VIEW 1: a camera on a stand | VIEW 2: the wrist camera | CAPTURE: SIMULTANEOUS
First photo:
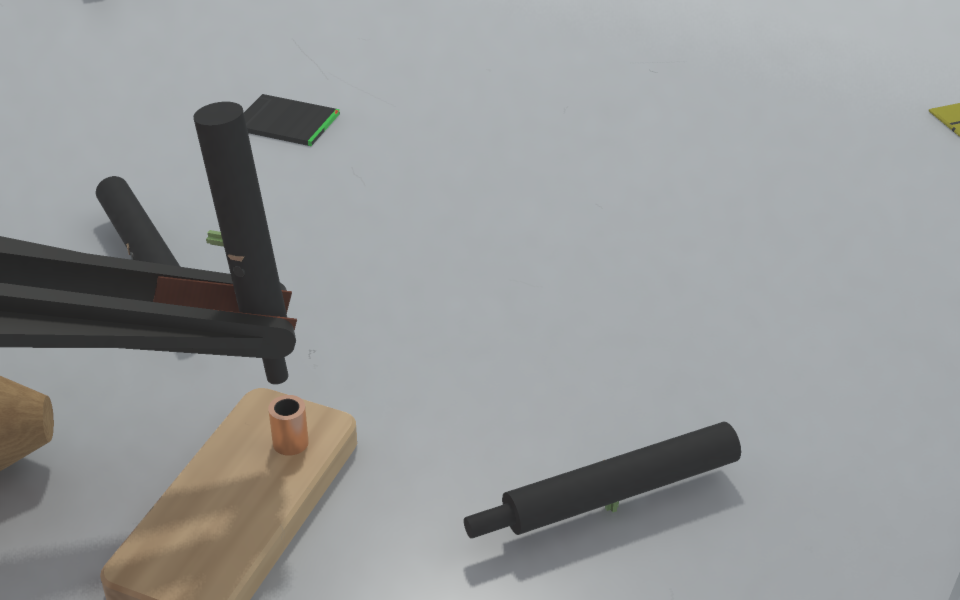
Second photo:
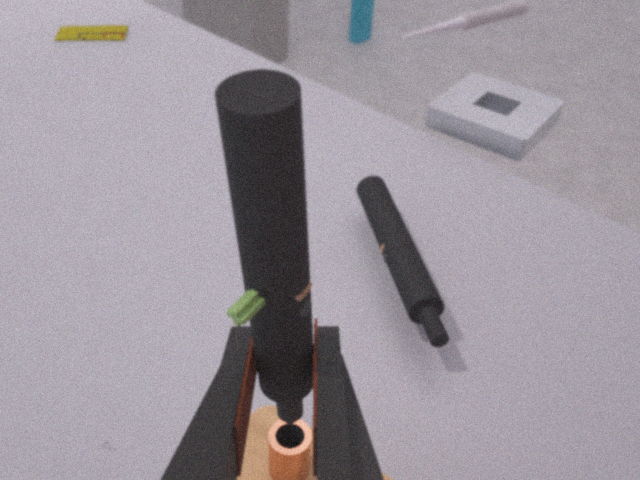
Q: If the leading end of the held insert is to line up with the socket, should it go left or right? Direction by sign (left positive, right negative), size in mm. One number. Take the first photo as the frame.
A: -1.4

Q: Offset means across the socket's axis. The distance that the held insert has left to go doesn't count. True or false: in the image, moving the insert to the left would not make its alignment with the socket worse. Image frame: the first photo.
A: False

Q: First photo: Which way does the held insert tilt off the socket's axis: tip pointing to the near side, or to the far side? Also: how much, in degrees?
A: 4° to the near side

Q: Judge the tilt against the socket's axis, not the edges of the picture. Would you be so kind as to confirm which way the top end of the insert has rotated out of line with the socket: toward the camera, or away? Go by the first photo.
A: Away
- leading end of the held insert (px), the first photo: (277, 377)
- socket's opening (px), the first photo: (286, 407)
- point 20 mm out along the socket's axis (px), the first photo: (280, 347)
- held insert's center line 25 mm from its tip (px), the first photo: (259, 296)
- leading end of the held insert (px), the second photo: (290, 411)
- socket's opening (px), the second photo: (290, 435)
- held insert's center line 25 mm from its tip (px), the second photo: (282, 335)
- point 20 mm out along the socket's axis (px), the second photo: (291, 375)
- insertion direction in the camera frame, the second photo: [-0.04, 0.78, 0.63]
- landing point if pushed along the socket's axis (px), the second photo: (289, 441)
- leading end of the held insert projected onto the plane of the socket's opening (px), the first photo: (281, 407)

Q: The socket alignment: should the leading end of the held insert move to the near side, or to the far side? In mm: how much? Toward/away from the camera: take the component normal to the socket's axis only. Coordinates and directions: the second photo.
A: 1.4 mm to the far side

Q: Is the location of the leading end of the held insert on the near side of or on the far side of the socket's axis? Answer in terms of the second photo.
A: near side
